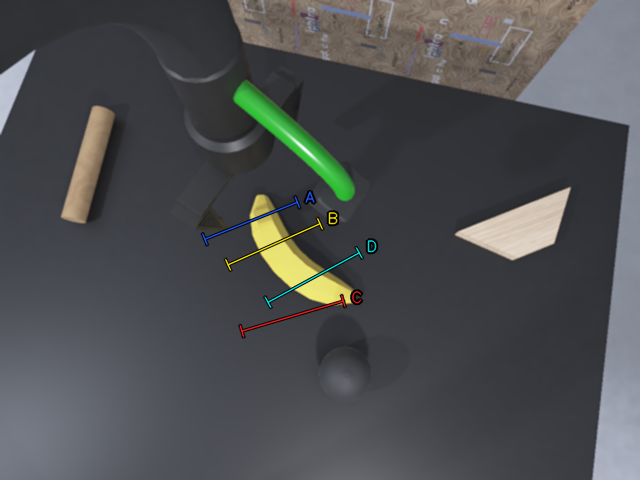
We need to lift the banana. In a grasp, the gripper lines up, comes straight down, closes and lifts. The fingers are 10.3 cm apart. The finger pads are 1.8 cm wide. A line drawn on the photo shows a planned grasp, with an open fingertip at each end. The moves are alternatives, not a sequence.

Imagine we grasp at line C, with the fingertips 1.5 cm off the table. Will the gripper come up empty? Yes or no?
Yes

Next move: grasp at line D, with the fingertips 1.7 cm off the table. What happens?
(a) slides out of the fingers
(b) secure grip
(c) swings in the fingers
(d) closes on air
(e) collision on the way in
a
